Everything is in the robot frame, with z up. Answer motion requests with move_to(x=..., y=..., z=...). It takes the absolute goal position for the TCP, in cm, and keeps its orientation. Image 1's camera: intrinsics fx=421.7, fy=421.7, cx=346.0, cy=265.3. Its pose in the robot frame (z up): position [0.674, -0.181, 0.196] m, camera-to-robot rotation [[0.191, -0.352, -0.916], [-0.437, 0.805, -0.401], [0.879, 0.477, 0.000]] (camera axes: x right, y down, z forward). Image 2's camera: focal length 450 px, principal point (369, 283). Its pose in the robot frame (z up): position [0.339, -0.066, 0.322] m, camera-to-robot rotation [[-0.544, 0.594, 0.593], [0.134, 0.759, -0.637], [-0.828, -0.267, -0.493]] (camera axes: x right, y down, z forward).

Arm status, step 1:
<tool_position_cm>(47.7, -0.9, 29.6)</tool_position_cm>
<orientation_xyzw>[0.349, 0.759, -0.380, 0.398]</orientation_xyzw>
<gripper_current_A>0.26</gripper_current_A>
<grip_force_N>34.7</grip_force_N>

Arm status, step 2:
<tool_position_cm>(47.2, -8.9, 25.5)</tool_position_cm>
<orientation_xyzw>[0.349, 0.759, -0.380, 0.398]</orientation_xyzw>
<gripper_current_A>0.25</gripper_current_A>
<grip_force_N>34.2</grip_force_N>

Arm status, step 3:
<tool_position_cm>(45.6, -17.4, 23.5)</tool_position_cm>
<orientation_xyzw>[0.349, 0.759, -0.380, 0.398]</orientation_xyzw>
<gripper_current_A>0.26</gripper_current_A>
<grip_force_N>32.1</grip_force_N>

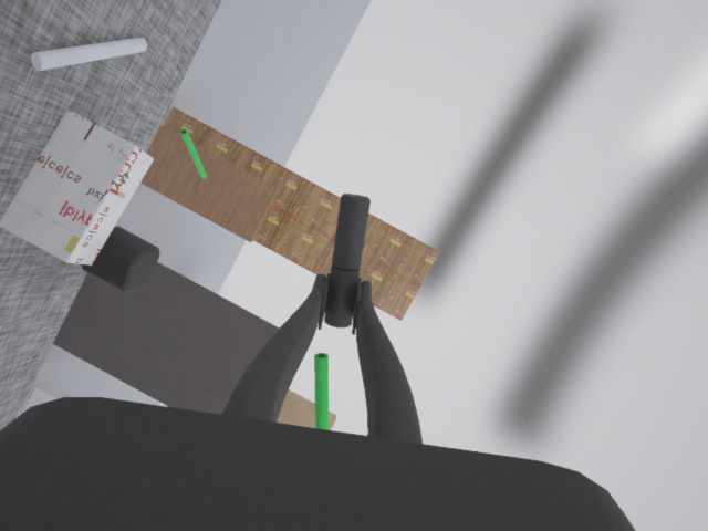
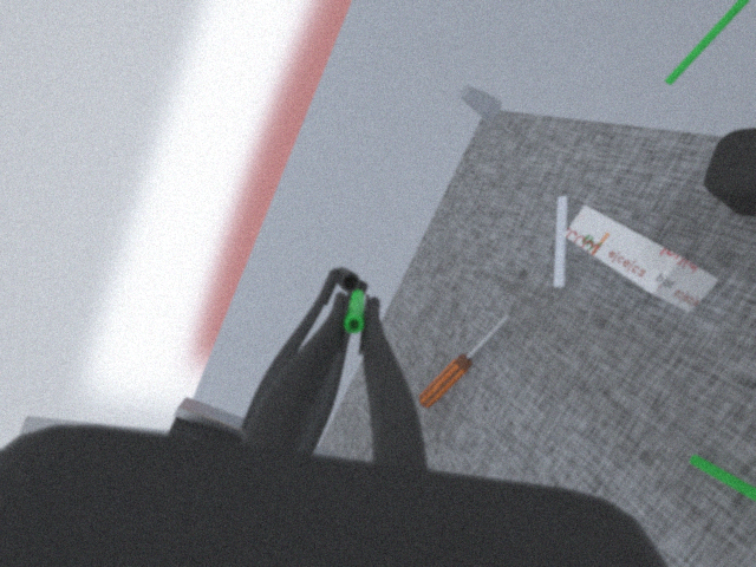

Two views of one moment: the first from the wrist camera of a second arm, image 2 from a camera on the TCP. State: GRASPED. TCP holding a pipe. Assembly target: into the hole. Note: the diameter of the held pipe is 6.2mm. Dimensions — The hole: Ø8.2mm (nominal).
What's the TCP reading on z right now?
23.5

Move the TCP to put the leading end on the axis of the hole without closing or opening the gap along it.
move_to(x=45.3, y=-17.8, z=23.9)
